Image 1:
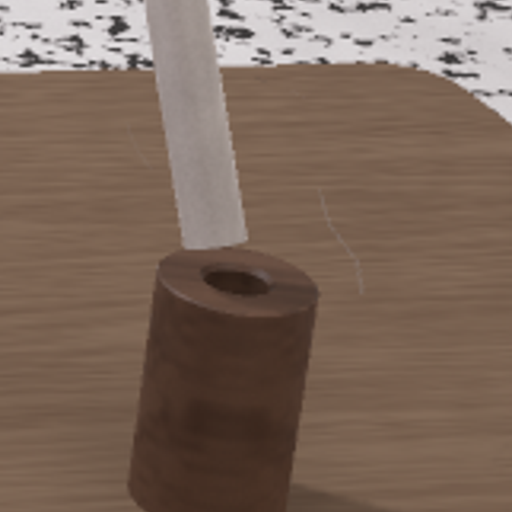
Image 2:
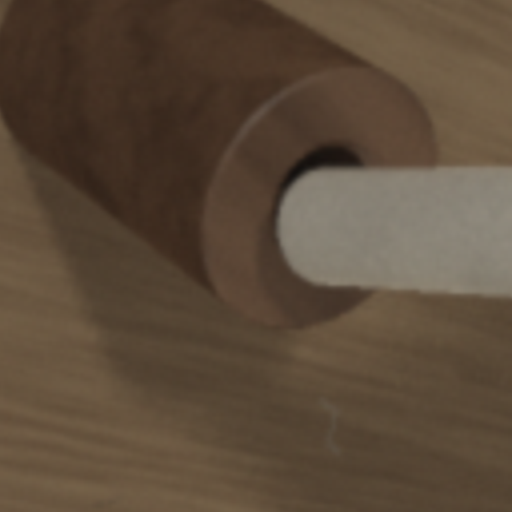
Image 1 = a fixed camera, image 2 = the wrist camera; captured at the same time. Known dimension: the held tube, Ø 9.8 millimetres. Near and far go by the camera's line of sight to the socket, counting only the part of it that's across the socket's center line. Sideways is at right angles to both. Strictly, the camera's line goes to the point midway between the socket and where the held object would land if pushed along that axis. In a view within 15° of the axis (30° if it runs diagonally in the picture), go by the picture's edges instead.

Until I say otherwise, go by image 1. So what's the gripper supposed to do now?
Swing the held tube's tail end 17° right and 15° to the near side, pivoting on its tip. Shift the held tube 4.1 mm right and 2.9 mm to the far side. Then slide it straight in.
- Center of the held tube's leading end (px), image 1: (215, 243)
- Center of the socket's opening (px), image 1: (237, 278)
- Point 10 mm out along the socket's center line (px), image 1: (245, 221)
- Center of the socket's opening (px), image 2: (326, 203)
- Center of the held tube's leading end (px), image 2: (326, 226)
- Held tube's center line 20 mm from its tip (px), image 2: (476, 230)
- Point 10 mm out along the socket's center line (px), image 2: (393, 248)
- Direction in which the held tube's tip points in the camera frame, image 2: [-0.62, -0.06, 0.78]
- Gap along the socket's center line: 6.6 mm
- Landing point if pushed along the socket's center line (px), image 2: (282, 196)
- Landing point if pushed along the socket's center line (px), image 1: (210, 282)

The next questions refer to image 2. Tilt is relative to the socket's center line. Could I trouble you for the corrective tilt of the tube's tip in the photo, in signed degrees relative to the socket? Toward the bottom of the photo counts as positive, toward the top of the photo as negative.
-18°
